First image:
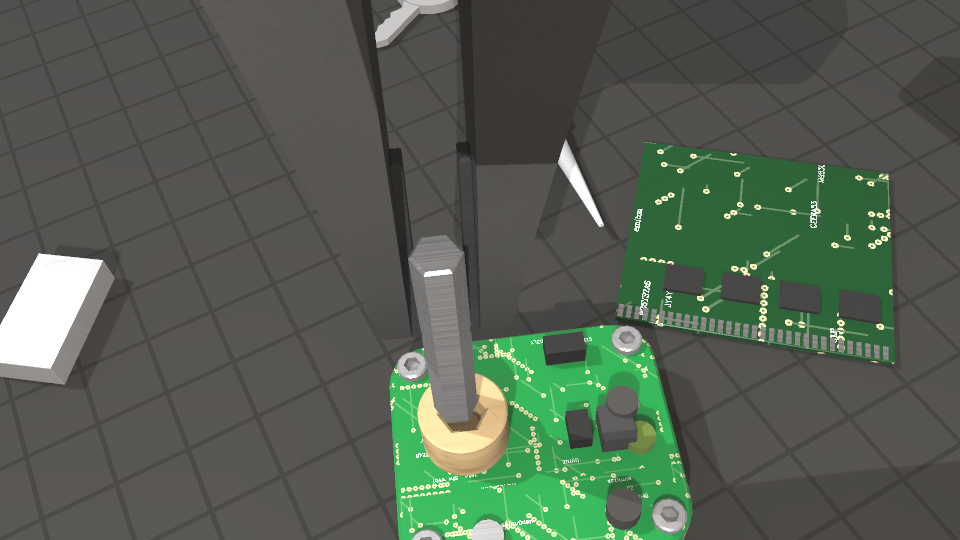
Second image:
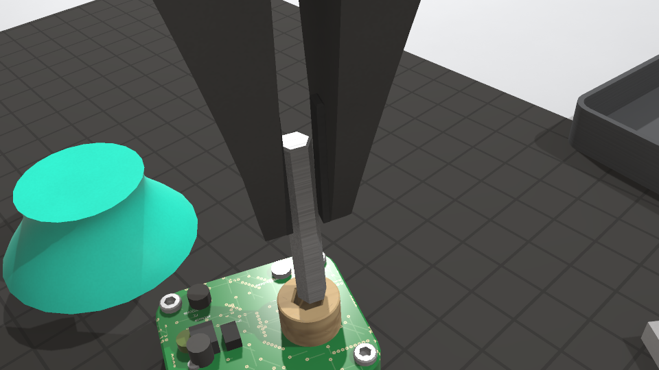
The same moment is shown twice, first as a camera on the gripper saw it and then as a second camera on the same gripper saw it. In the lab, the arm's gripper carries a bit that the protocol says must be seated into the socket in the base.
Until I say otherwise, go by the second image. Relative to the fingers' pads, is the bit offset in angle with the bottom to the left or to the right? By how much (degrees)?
left, 1°
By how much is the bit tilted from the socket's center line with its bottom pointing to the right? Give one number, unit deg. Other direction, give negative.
1
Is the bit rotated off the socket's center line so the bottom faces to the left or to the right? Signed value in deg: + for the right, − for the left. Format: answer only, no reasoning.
1
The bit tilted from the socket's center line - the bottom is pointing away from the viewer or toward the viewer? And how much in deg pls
toward, 1°
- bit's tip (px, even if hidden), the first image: (456,406)
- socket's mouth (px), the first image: (462,410)
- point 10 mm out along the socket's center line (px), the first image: (459,386)
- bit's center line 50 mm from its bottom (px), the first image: (437,263)
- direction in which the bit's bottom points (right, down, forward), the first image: [0.04, 0.56, 0.83]
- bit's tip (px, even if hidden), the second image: (312,293)
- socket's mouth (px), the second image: (308,296)
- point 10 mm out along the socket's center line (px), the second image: (305,272)
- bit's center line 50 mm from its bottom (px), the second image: (294,149)
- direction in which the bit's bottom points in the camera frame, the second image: [0.07, 0.78, 0.62]
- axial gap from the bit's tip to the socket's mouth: 1.2 mm
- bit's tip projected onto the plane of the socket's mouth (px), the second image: (312,296)
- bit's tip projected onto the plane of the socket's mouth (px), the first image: (456,408)
